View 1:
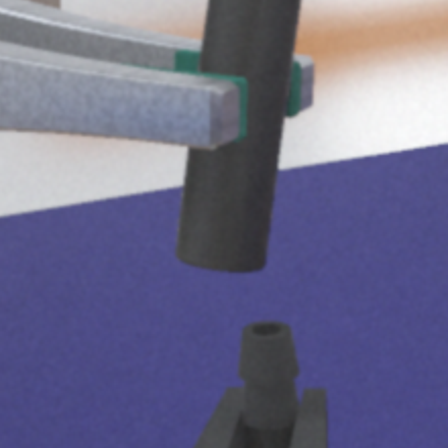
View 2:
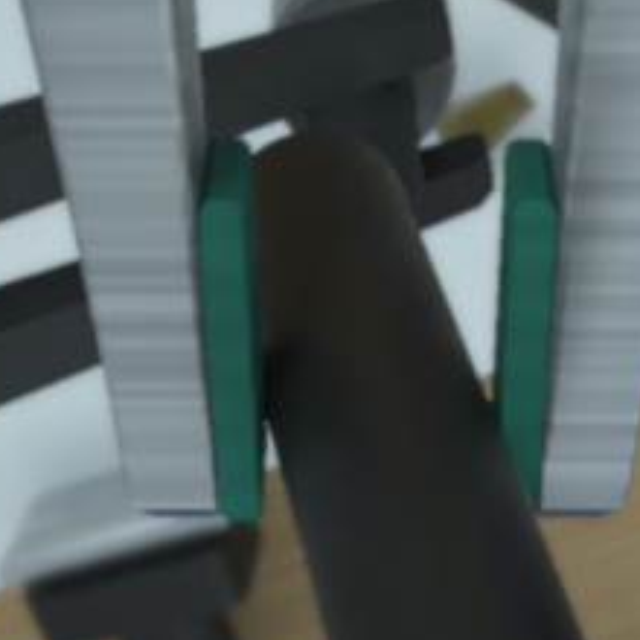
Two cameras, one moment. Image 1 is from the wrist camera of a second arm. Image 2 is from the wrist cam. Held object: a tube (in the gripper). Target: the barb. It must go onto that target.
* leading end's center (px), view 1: [220, 262]
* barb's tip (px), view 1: [266, 329]
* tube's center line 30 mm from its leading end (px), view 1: [253, 12]
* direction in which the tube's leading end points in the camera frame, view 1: [-0.14, 0.99, 0.08]
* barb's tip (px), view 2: [365, 218]
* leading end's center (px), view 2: [311, 218]
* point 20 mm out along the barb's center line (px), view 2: [369, 374]
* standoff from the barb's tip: 9 mm
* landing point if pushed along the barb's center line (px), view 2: [312, 153]
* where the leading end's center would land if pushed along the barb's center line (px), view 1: [224, 333]

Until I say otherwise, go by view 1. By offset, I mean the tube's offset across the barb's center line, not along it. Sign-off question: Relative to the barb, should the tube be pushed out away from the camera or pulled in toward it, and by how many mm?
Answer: Out away from the camera, 1 mm

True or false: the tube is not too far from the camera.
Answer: True

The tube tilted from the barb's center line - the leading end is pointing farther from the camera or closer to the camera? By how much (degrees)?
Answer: closer, 7°

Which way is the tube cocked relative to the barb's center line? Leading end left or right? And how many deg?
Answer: left, 10°

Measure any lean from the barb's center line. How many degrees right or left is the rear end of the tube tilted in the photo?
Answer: 10° right.

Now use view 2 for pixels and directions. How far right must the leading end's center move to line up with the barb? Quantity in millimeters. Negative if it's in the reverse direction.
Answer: 3

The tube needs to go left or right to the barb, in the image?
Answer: Right
